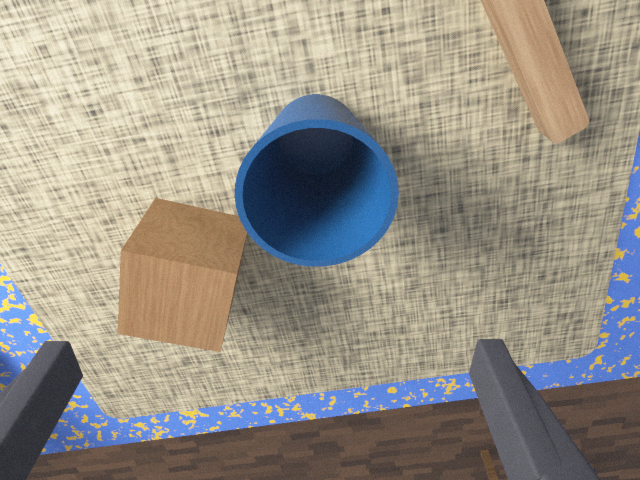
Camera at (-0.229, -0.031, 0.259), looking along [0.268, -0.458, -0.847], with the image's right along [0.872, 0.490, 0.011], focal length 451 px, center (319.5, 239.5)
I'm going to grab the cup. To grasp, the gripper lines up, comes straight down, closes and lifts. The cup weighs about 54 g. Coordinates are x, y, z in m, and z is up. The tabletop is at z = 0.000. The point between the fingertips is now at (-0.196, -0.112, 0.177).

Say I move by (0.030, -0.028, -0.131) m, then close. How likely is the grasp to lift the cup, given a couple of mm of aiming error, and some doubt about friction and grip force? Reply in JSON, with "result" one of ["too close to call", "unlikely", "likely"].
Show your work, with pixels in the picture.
Open fingertips: (227, 228) and (411, 228)
Their height above the table: 0.046 m
Way in: clear.
The fingers overlap it by 0.035 m from their tips.
They meet a corner or a slope.
That's too steep for friction to hold.
Answer: {"result": "unlikely"}

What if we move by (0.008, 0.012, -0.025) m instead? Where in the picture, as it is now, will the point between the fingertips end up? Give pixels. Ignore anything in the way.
(325, 279)

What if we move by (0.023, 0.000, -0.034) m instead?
(344, 303)

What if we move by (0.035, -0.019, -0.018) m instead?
(348, 388)
